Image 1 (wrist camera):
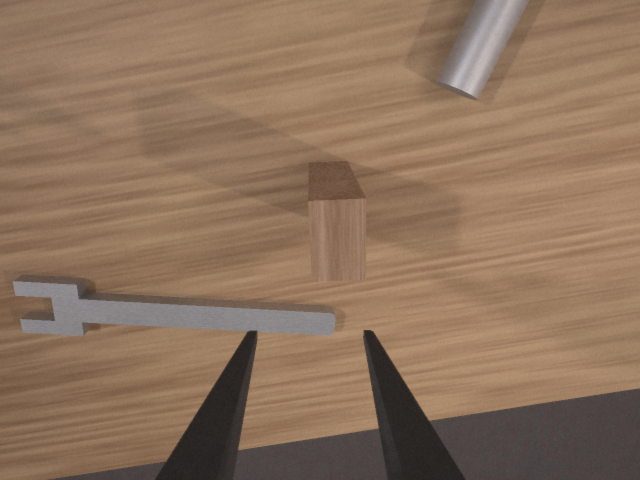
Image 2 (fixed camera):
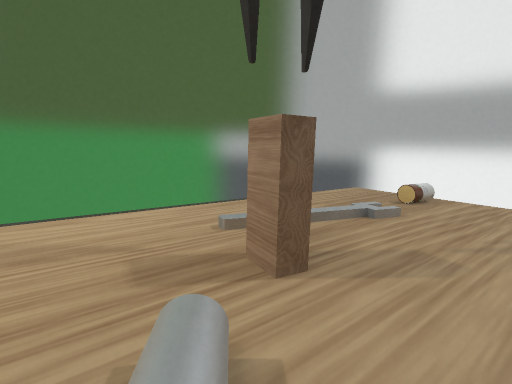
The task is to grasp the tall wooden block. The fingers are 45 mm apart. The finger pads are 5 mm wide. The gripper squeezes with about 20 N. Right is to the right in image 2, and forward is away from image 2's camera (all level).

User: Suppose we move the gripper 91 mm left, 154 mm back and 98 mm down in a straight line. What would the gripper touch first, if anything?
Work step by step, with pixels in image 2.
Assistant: Path of the gripper's tip: (279, 67) to (5, 258)
Height above the table: 150 mm to 53 mm
Nothing is in the way.
Answer: Nothing
